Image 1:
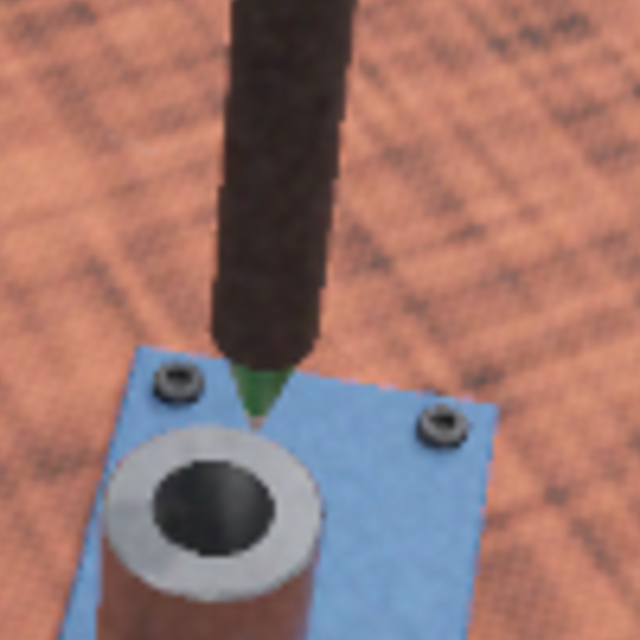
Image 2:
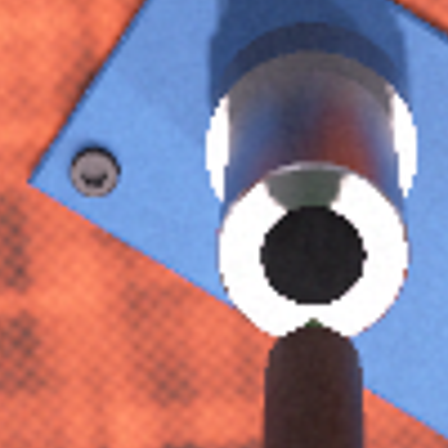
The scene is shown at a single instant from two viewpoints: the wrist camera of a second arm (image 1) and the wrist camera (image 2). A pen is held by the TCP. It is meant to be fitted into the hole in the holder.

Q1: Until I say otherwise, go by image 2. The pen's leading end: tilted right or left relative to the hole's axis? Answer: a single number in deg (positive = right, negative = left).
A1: 0

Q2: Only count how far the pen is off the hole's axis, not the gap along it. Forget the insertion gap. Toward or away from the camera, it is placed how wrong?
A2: Too far away from the camera

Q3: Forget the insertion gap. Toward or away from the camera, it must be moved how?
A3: Toward the camera

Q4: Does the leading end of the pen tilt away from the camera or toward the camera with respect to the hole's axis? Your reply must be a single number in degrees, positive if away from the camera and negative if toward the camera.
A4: 0

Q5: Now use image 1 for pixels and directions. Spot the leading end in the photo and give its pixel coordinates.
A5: (255,428)

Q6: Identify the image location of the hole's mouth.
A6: (213,507)

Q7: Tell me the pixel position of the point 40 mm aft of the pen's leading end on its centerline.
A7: (291,30)

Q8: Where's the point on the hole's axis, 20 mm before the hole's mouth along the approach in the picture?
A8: (228,335)

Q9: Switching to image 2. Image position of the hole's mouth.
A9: (313,256)

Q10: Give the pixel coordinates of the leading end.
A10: (313,320)

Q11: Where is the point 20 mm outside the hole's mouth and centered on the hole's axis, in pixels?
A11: (314,340)

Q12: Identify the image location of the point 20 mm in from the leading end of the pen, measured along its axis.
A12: (313,412)

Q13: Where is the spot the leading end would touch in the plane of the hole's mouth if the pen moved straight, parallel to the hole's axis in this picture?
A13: (313,286)

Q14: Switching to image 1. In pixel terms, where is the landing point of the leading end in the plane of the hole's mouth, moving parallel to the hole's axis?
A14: (247,497)
